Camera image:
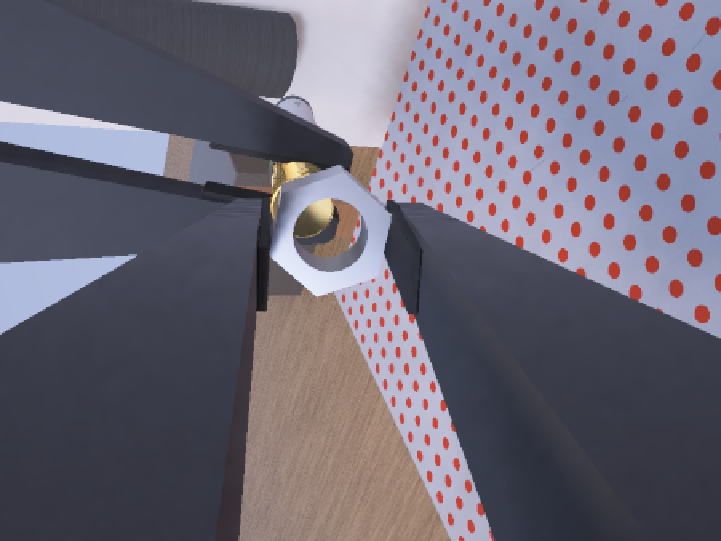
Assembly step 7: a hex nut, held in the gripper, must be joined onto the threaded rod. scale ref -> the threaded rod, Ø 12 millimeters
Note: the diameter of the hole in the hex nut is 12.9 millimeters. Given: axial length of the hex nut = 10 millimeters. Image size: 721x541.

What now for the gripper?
Tilt the hex nut's back end 2.6° down in the image, pivoting on its leading end. Move the hex nut 0.0045 m left and 0.0027 m up in the image. Then push it straight on.

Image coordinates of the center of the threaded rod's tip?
[302, 208]

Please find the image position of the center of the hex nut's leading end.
[326, 223]

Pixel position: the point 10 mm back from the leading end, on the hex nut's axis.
[330, 235]

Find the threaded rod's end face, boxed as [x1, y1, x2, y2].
[271, 177, 333, 238]

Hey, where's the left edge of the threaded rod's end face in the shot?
[271, 208]

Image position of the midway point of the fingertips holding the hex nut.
[327, 225]

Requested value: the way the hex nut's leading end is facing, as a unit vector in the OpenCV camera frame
[0.00, -0.19, 0.98]

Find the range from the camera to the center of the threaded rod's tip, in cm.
14.4 cm

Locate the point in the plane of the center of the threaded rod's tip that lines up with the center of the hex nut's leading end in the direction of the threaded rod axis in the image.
[326, 222]
